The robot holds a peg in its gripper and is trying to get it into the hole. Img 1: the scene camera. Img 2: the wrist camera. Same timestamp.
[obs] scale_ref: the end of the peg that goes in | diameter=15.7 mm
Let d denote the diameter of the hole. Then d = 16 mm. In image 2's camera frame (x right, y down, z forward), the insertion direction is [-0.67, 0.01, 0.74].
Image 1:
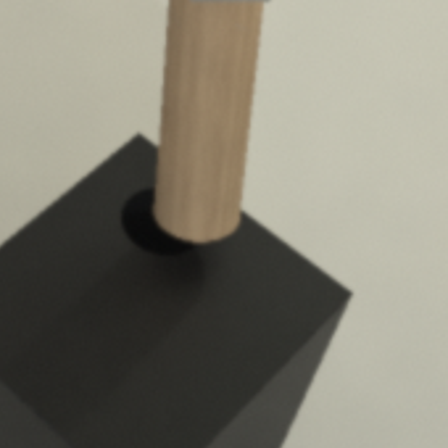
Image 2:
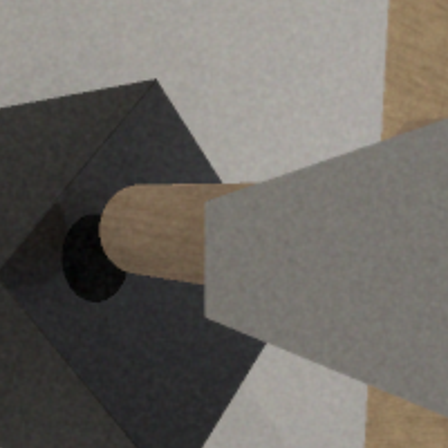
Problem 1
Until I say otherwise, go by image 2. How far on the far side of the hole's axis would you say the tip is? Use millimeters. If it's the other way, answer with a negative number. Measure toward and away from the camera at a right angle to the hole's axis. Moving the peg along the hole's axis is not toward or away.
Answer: 4
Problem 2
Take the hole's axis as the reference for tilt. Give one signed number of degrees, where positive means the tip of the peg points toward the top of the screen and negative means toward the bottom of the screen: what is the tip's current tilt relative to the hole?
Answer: 3
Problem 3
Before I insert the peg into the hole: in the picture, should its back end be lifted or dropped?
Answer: Lifted
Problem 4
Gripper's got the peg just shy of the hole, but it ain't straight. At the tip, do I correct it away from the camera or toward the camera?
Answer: Toward
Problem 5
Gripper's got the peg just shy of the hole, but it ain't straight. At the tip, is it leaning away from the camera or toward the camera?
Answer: Away
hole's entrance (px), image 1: x=162, y=220
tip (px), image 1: x=196, y=221
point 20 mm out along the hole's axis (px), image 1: x=177, y=156
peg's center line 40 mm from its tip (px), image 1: x=212, y=38
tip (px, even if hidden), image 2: x=134, y=229
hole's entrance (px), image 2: x=96, y=257
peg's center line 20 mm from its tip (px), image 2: x=191, y=233
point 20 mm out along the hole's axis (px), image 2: x=175, y=258
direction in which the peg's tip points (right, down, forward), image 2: [-0.45, -0.04, 0.89]
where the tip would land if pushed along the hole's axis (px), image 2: x=113, y=229
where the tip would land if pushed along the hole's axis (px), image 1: x=191, y=239
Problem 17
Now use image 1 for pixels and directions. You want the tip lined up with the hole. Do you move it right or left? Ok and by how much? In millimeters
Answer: left, 6 mm
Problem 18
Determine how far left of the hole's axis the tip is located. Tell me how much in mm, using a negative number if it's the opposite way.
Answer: -6
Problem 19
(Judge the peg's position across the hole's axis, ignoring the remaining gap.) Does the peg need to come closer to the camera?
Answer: No.
